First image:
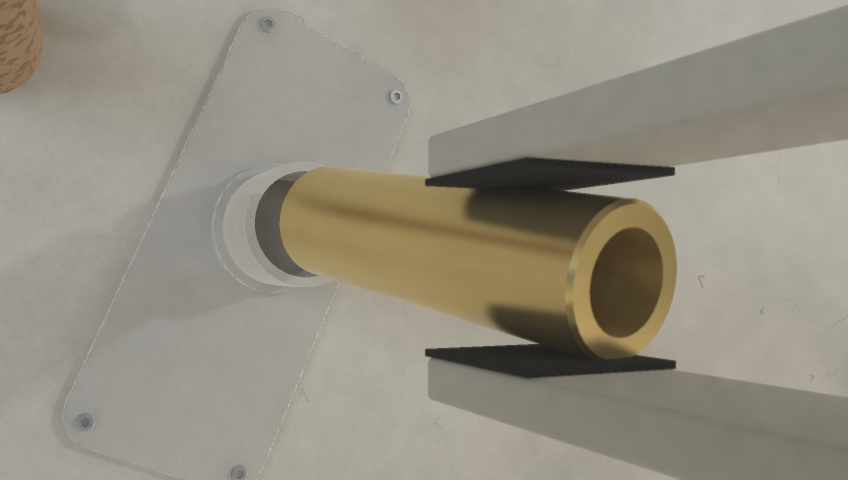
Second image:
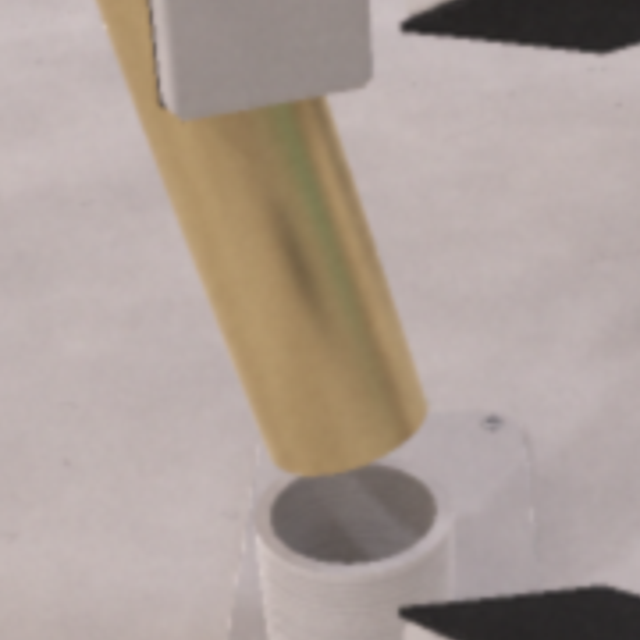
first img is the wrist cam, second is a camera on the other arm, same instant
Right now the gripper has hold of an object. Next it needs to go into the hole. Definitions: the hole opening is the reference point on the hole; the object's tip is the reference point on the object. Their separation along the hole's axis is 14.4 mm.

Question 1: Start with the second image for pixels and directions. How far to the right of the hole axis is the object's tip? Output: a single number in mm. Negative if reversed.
0.0
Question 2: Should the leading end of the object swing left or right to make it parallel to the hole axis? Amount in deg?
14 deg left
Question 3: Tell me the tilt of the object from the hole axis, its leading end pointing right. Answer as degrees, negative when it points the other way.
14
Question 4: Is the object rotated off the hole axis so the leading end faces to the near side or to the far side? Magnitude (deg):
4 deg to the near side
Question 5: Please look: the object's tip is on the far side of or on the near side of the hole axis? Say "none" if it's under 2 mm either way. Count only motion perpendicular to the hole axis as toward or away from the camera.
none
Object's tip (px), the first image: (328, 220)
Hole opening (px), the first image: (307, 224)
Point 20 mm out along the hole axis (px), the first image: (338, 219)
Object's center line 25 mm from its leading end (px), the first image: (399, 235)
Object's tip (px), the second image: (347, 426)
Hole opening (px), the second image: (353, 511)
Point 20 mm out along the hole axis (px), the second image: (345, 391)
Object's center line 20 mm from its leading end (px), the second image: (300, 297)
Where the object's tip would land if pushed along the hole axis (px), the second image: (353, 511)
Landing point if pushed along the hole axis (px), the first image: (307, 224)
